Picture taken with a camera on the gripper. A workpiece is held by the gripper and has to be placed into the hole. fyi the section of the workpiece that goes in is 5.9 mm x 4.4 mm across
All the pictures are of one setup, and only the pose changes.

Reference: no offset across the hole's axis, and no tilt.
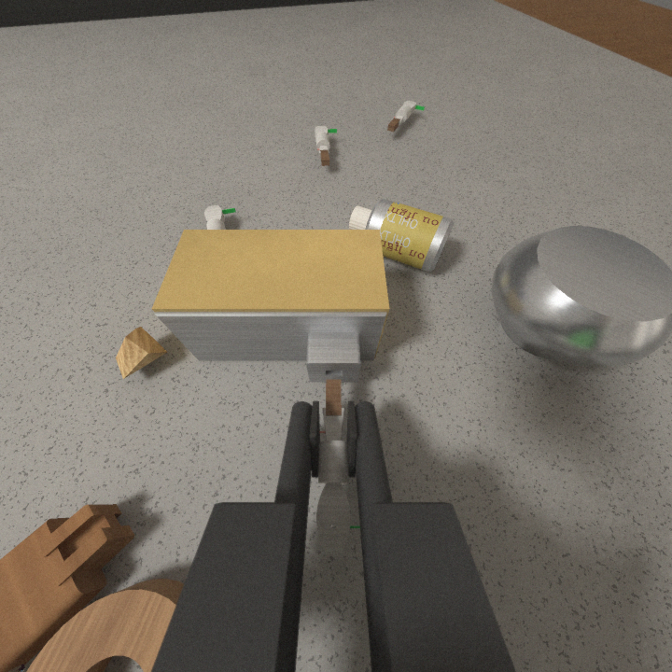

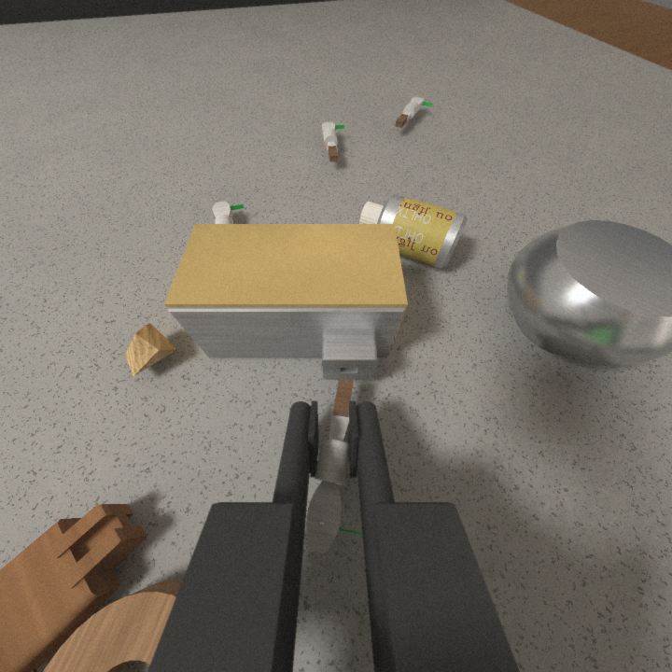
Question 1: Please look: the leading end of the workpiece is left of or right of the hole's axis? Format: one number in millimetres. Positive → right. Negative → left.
-1
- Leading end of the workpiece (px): [346, 381]
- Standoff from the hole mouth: 4 mm

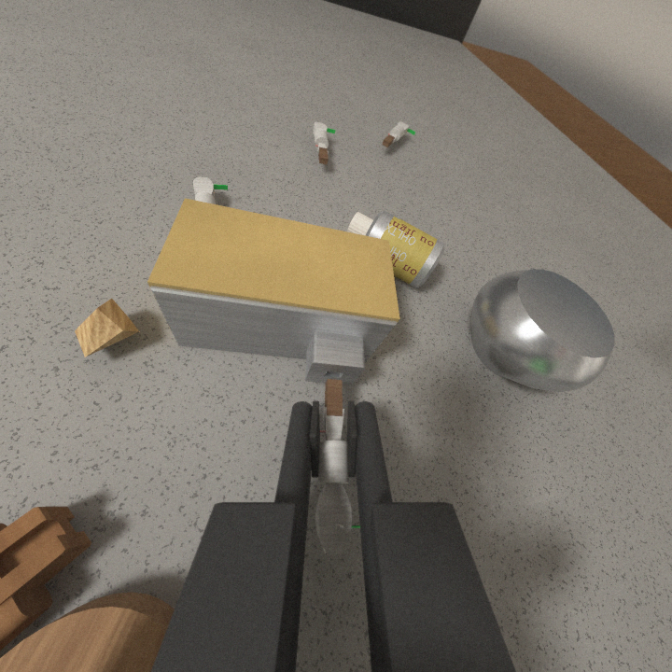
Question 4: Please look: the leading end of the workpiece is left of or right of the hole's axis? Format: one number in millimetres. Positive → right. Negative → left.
0
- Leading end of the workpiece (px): [333, 381]
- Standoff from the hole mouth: 3 mm

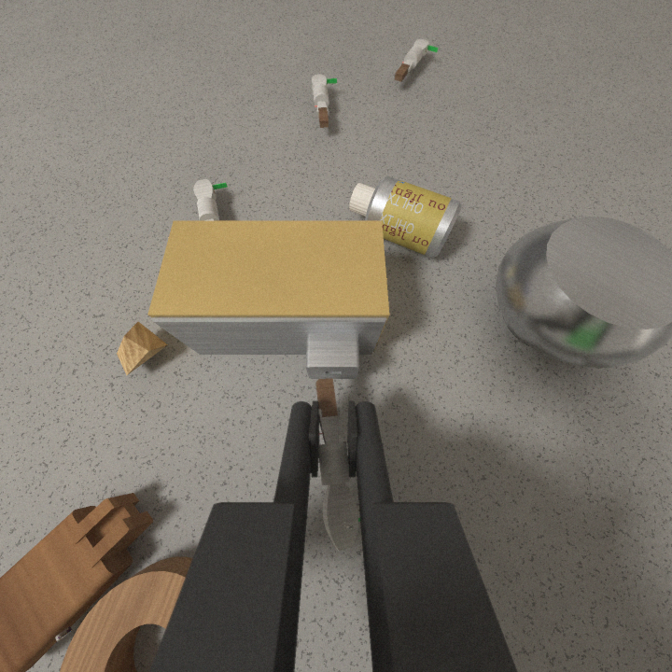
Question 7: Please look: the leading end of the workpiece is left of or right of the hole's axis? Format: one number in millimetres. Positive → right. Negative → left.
-3
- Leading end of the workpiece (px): [324, 380]
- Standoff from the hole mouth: 4 mm

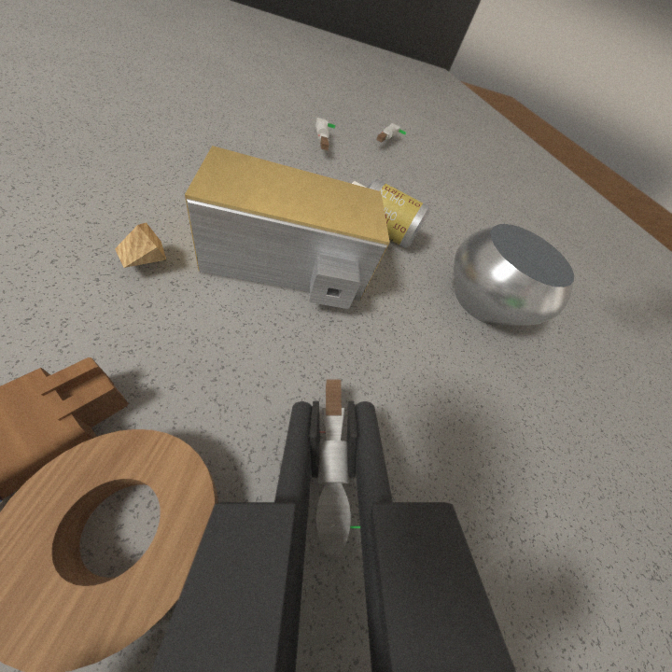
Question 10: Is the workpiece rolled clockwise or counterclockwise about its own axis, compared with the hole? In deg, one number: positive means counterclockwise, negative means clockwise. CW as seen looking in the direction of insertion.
15
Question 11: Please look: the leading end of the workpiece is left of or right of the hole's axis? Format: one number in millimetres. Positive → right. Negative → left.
0
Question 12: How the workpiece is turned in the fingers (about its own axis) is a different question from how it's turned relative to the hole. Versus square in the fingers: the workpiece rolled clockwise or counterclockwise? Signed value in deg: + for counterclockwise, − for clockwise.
0
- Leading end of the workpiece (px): [333, 381]
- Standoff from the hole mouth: 44 mm

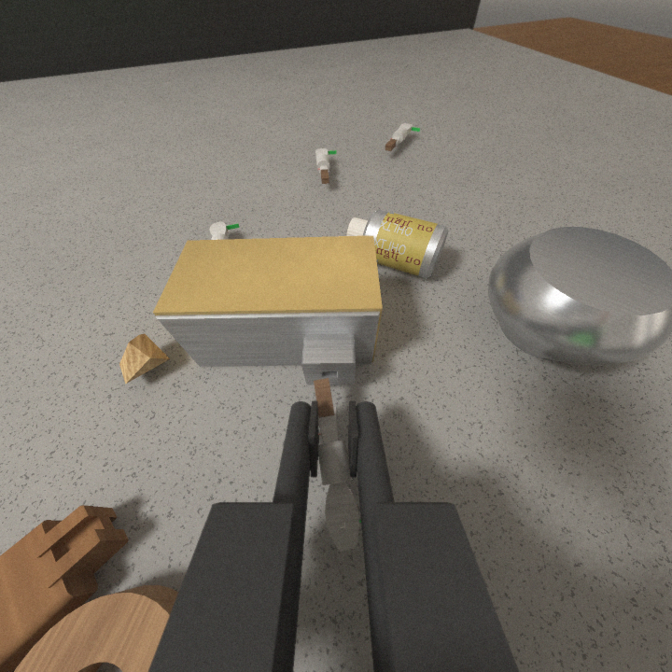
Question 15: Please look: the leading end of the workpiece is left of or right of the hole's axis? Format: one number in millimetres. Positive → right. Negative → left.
-3
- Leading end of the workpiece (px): [321, 380]
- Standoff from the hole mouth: 4 mm

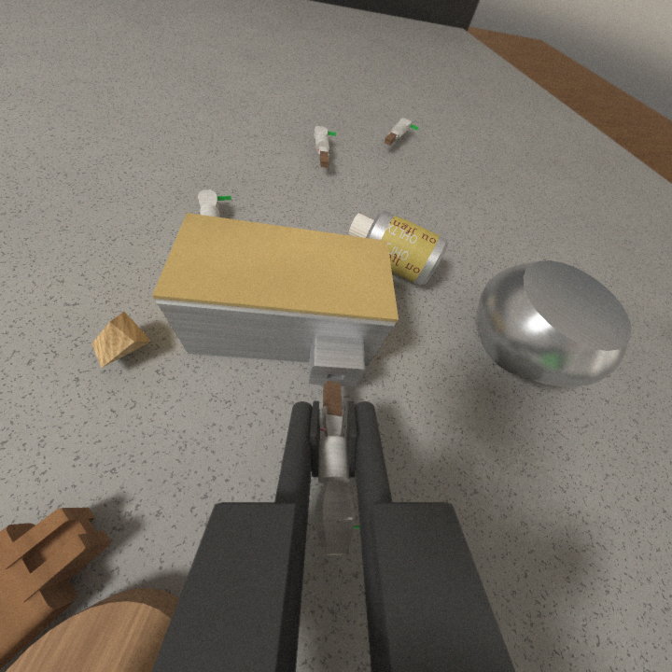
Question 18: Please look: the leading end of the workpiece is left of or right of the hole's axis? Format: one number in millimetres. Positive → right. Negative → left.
-1
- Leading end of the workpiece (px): [331, 384]
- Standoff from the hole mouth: 3 mm

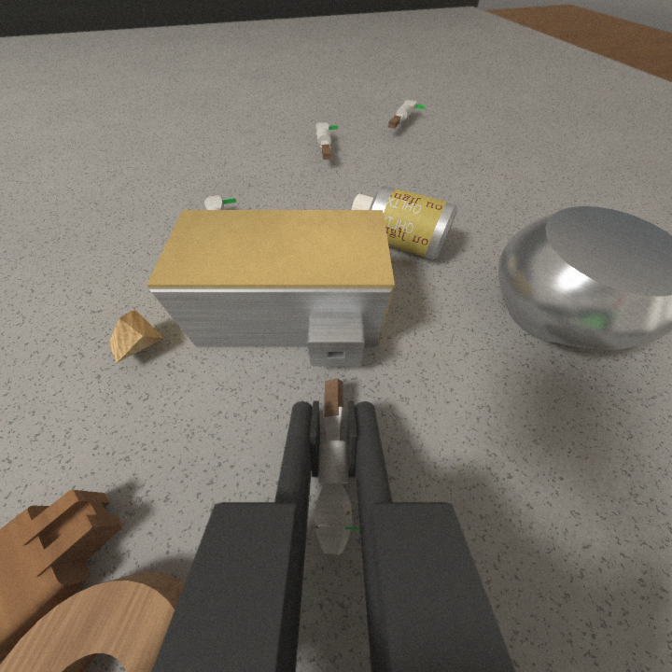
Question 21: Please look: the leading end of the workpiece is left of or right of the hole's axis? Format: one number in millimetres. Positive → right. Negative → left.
-1
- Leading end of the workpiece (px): [333, 381]
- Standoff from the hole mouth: 7 mm
